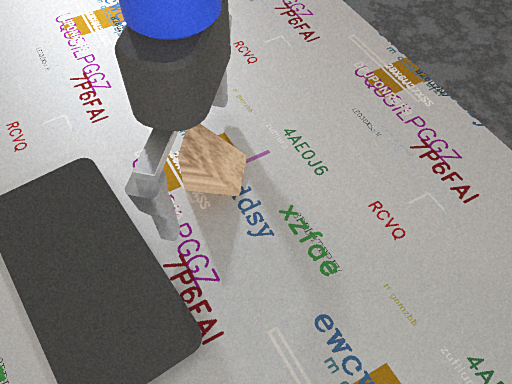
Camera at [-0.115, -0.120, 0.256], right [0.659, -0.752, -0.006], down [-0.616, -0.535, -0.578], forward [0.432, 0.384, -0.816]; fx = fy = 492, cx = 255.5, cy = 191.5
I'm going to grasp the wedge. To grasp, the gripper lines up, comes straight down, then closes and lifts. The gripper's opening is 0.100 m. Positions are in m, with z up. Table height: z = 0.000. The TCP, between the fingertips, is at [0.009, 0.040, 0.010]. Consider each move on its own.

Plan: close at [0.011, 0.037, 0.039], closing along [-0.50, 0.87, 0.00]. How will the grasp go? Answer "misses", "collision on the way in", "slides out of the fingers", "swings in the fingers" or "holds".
misses

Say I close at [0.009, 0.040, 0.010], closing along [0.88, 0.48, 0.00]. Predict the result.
It's held firmly, and lifts cleanly.

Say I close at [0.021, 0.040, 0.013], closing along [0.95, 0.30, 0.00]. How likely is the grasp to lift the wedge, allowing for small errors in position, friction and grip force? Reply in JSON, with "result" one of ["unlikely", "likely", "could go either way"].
{"result": "likely"}
